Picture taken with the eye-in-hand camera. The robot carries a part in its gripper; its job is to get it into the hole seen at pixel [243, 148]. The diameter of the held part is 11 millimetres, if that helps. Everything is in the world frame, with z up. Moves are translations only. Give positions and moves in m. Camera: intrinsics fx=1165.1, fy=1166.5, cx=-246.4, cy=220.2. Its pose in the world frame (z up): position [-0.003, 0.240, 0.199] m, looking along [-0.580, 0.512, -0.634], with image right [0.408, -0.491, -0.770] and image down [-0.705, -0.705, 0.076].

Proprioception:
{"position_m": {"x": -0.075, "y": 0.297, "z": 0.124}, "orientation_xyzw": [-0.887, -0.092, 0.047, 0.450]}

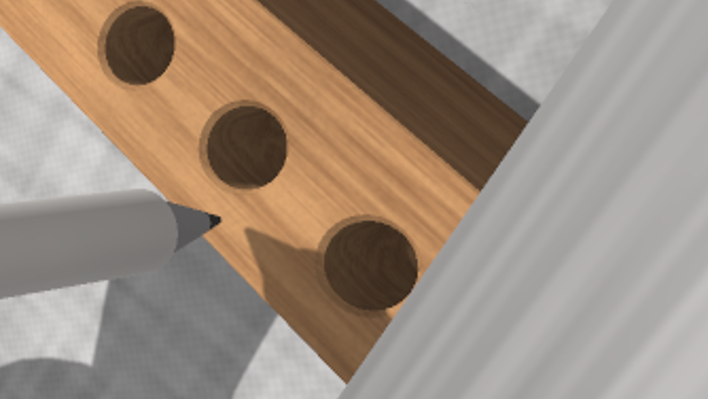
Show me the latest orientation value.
[-0.887, -0.092, 0.047, 0.450]
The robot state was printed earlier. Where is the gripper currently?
{"x": -0.075, "y": 0.297, "z": 0.124}
